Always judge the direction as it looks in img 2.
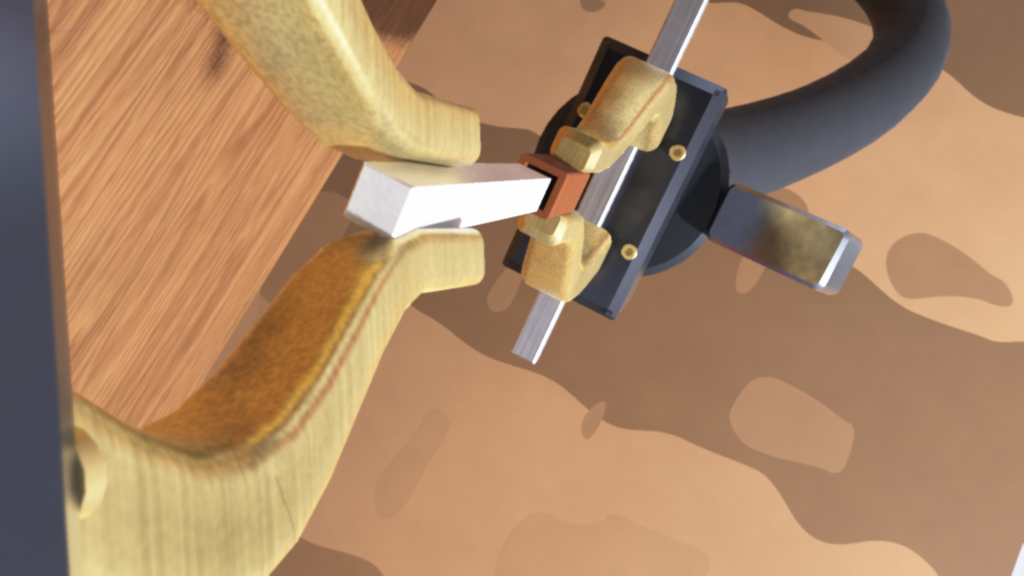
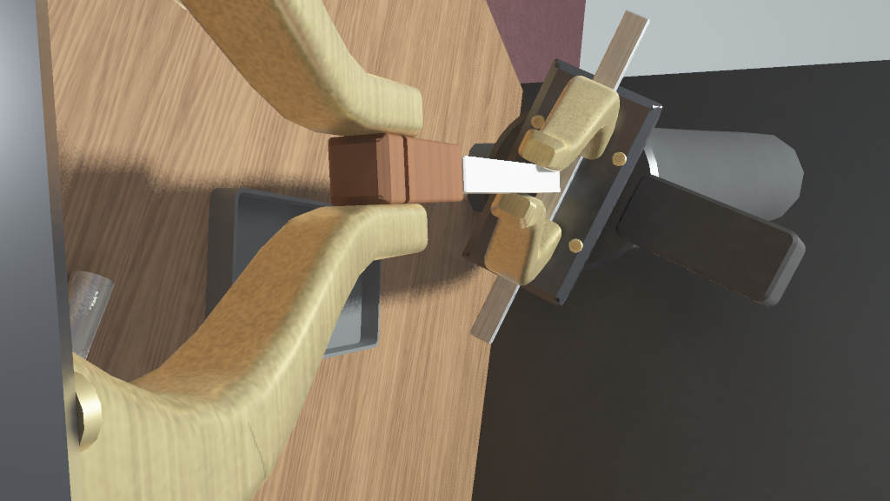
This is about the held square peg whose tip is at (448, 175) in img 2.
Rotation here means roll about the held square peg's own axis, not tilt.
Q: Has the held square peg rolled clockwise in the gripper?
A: No
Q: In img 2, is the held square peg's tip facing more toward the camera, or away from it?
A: Toward
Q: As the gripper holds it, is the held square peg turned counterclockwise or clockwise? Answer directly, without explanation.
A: Counterclockwise
